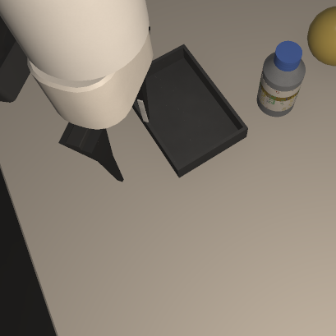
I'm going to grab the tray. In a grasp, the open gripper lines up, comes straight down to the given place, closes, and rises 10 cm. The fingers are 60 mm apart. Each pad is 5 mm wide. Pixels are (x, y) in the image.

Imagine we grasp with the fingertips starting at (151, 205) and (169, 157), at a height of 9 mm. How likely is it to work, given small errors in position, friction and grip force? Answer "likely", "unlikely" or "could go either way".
could go either way
